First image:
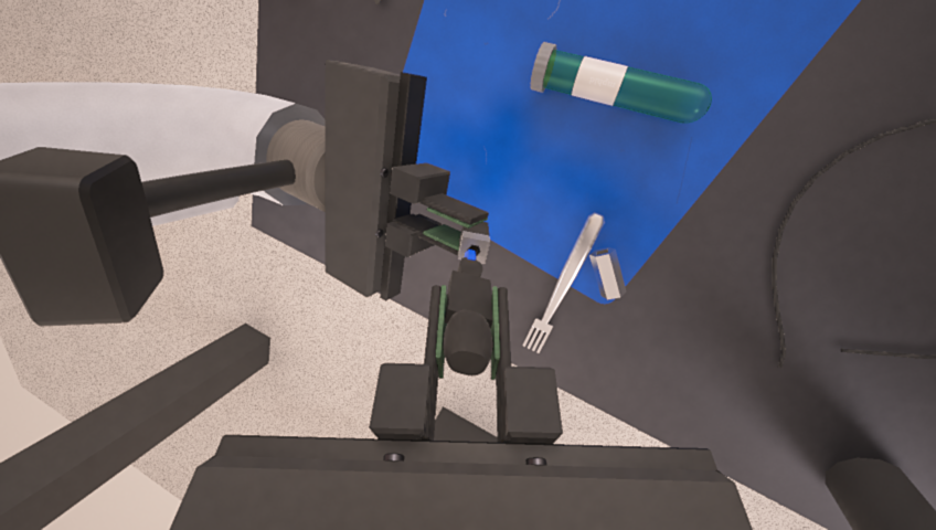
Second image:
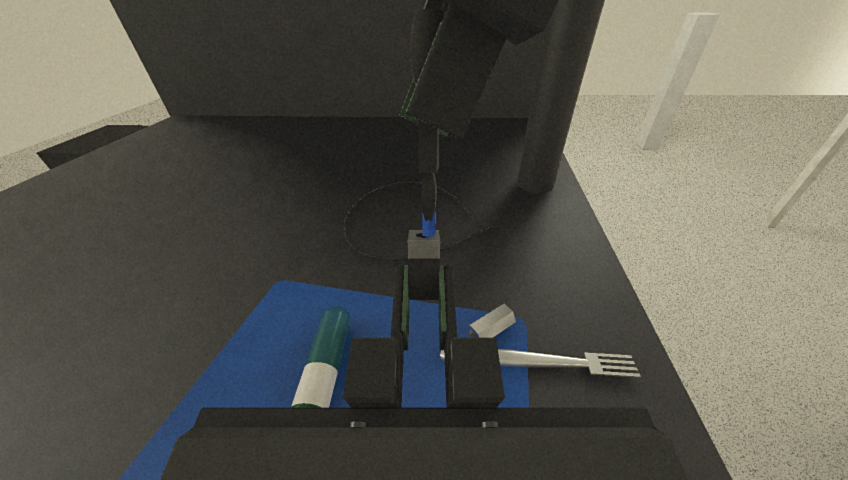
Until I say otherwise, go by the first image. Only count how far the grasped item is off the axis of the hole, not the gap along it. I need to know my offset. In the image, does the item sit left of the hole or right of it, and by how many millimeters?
Left of it, 1.6 mm
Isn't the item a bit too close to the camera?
No
